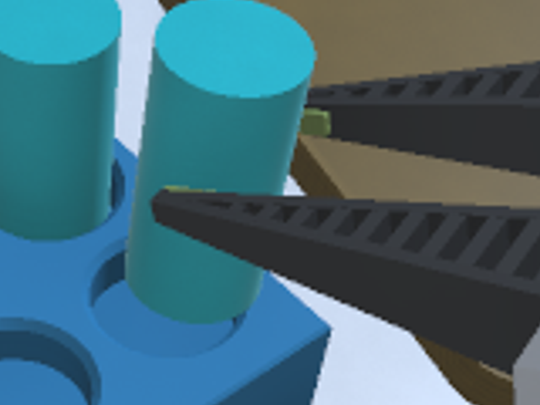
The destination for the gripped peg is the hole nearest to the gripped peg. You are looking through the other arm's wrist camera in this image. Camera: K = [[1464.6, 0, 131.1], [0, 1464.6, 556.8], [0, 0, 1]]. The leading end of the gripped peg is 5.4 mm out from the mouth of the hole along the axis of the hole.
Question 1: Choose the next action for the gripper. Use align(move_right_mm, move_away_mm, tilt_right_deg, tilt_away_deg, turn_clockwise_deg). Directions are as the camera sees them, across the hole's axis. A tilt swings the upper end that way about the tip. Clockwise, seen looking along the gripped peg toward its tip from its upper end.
align(-5.8, -2.0, -2, -4, 0)

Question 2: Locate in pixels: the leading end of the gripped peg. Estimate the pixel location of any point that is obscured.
(192, 273)

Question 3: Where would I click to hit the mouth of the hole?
(165, 293)

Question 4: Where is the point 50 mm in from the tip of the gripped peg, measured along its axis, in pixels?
(226, 91)

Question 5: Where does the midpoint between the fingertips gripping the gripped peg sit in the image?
(206, 155)

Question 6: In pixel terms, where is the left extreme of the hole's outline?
(90, 283)

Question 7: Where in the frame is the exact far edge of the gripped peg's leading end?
(198, 227)

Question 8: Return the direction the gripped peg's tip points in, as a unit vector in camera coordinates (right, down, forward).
[-0.10, 0.57, 0.81]

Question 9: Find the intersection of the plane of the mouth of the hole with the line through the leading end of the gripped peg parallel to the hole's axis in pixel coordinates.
(190, 289)

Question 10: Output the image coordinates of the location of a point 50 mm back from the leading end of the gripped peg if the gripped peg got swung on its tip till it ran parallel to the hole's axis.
(217, 100)

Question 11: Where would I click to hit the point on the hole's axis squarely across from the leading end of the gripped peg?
(167, 277)
